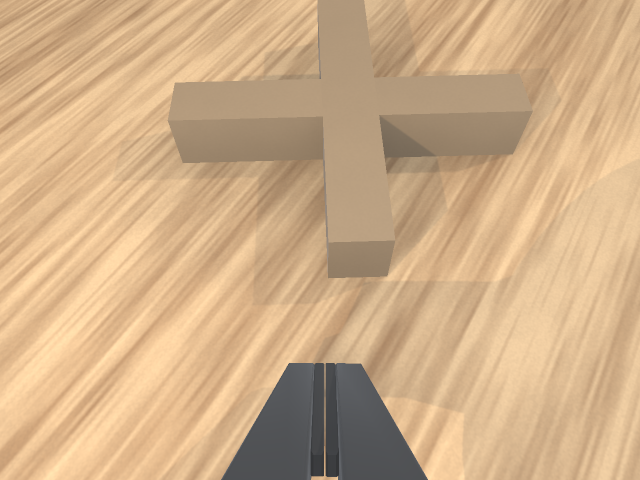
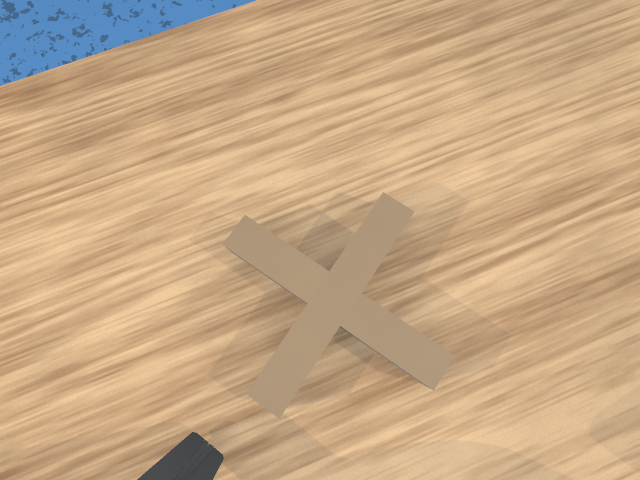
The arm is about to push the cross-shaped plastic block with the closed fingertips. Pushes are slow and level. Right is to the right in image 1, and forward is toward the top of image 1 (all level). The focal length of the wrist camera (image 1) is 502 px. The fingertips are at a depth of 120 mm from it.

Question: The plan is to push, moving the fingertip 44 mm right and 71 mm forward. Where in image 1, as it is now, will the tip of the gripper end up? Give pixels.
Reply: [464, 149]

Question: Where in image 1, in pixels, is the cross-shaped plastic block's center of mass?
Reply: [348, 119]

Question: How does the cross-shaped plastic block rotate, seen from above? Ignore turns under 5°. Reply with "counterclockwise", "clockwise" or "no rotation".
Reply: counterclockwise
